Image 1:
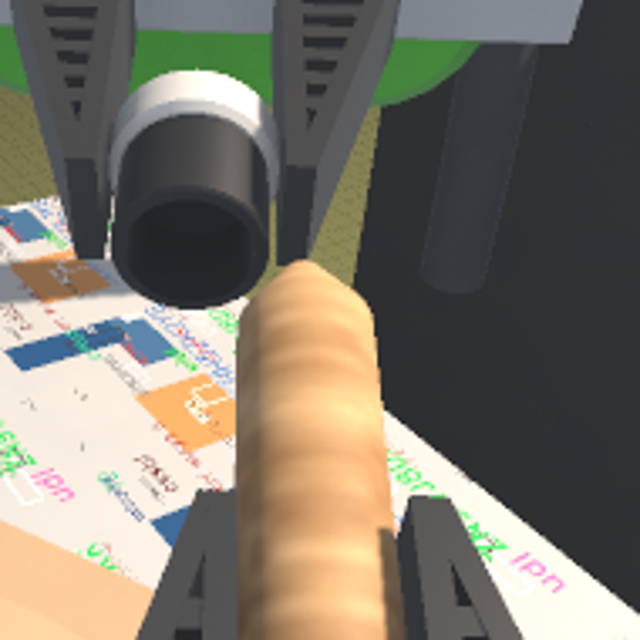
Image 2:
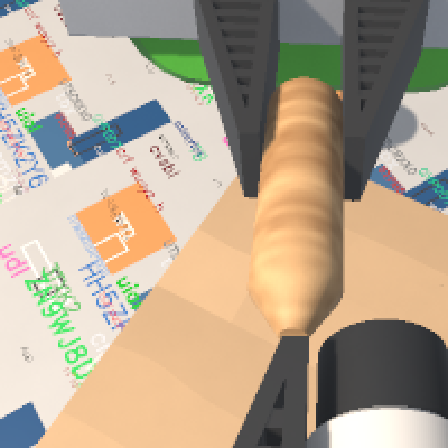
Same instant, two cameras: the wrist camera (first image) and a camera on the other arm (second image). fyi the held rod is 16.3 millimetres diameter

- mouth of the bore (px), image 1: [189, 253]
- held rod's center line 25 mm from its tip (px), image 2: [299, 227]
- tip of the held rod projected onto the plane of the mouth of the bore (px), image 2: [292, 354]
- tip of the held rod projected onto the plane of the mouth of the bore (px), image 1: [301, 257]
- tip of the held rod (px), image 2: [293, 337]
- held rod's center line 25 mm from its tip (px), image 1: [309, 427]
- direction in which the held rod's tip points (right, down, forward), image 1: [0.02, -0.79, 0.61]
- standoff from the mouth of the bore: 3.3 mm
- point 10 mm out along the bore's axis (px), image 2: [380, 307]
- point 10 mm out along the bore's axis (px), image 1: [186, 308]
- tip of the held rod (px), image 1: [302, 274]
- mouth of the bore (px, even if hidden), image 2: [382, 356]
